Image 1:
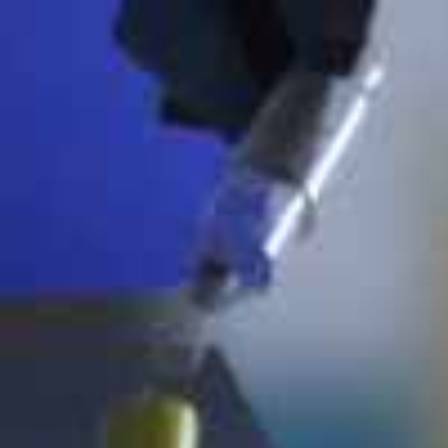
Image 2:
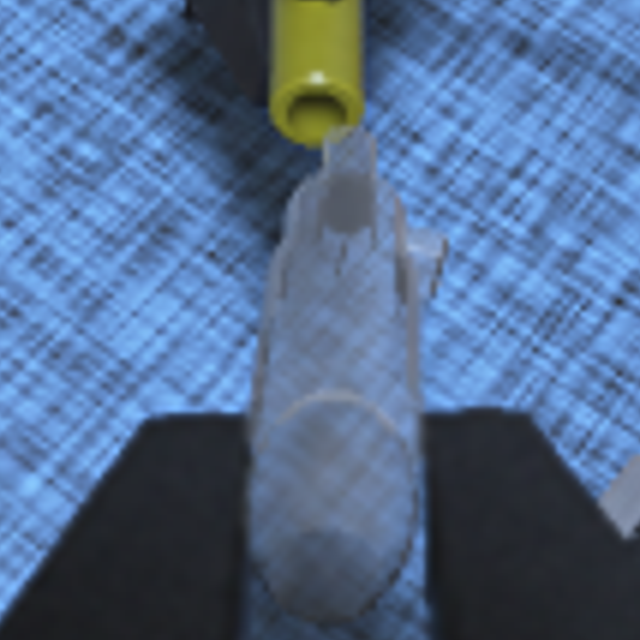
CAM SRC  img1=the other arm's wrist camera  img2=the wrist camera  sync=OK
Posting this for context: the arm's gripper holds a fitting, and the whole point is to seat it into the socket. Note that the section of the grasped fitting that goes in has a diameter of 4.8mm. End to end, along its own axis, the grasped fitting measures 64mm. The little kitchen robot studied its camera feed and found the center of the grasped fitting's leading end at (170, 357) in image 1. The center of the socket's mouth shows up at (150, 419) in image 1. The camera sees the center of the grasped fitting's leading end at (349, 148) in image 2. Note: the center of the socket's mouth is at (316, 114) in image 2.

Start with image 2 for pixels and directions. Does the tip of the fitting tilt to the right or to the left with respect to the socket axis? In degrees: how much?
2° right
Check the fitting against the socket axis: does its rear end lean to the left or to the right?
Left
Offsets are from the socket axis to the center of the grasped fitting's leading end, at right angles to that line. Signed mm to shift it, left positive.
2.9 mm
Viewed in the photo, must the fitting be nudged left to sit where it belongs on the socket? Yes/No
Yes
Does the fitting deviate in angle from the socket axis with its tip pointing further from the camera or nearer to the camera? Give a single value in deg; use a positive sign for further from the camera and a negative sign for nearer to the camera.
+20
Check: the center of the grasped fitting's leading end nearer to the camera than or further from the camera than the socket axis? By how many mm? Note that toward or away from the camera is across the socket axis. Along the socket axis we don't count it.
0.9 mm nearer
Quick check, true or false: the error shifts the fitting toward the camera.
True
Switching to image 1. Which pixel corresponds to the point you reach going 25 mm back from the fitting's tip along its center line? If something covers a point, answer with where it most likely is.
(258, 212)
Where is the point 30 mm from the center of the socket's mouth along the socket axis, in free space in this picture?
(168, 199)
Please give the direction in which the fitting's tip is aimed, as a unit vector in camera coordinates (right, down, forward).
[-0.38, 0.55, -0.74]
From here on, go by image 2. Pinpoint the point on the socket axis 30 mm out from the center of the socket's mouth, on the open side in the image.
(316, 367)
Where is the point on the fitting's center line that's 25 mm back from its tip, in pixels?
(343, 276)
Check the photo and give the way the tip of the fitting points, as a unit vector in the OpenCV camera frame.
[0.04, -0.31, 0.95]
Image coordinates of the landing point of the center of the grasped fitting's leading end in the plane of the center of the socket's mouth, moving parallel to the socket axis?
(348, 107)
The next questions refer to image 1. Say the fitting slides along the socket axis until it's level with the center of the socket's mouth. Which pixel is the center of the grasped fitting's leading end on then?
(167, 402)
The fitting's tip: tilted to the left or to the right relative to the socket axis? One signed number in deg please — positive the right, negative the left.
-19
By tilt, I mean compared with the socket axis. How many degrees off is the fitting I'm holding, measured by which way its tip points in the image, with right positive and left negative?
-19°
